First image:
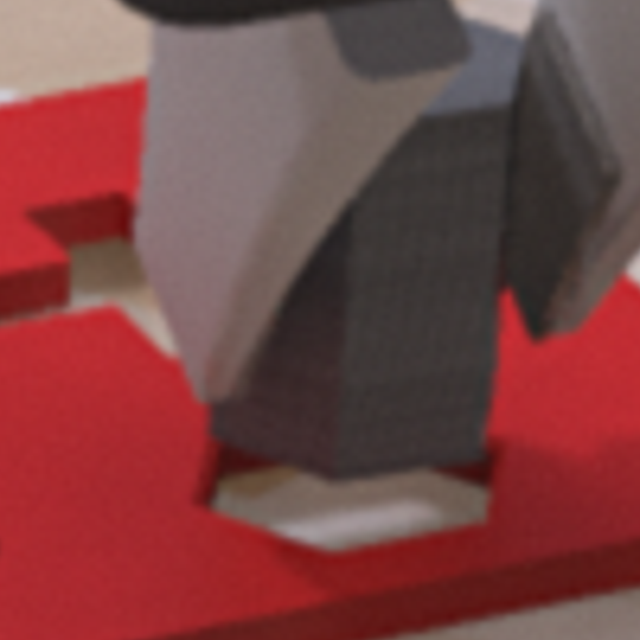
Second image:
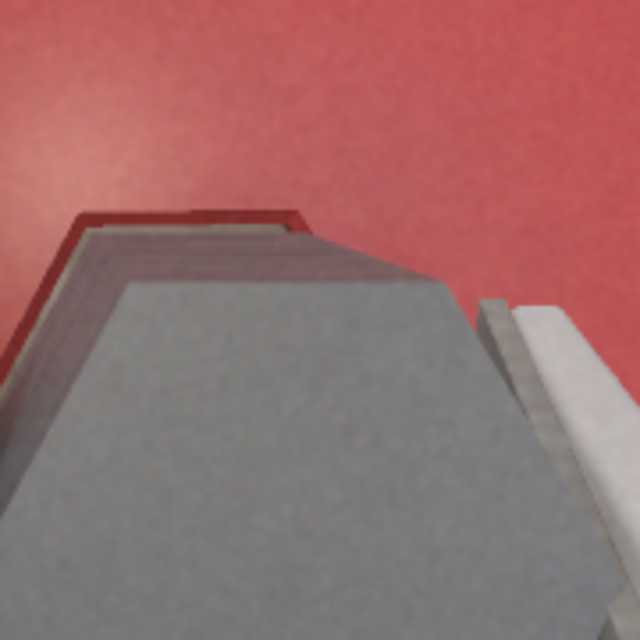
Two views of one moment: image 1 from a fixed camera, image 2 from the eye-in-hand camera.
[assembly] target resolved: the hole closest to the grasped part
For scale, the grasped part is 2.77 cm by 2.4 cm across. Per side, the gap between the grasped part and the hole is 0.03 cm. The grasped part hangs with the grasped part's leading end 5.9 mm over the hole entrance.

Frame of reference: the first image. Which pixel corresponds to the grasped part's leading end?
[351, 411]

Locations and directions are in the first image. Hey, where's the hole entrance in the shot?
[350, 471]

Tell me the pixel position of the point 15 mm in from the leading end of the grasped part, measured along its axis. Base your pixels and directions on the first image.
[362, 258]

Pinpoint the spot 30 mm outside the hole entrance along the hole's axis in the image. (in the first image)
[357, 160]

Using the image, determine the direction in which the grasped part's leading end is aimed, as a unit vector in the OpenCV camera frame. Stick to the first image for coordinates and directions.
[0.02, 0.85, 0.53]

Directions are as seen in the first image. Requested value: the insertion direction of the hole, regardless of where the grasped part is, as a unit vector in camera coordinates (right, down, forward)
[0.06, 0.86, 0.51]

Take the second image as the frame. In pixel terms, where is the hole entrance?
[195, 414]

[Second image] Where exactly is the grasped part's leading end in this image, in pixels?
[202, 428]

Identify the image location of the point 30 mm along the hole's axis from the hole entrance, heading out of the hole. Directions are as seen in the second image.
[243, 504]

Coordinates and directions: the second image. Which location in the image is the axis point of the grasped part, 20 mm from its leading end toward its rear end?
[247, 502]

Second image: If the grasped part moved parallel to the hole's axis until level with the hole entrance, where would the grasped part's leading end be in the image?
[194, 414]

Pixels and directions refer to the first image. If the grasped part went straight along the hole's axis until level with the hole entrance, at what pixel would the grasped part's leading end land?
[350, 471]

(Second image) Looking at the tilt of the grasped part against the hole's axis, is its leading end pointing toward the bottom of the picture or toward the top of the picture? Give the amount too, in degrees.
2° up

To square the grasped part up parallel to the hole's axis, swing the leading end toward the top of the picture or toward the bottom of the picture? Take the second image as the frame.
Down

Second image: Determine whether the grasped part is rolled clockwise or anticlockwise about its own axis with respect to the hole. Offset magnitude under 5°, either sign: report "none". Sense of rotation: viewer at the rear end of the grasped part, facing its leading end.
none

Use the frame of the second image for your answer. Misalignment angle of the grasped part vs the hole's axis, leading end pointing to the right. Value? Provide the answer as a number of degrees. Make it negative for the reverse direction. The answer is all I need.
-2

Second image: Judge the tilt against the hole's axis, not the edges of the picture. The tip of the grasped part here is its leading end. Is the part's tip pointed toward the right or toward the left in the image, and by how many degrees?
Toward the left, 2°
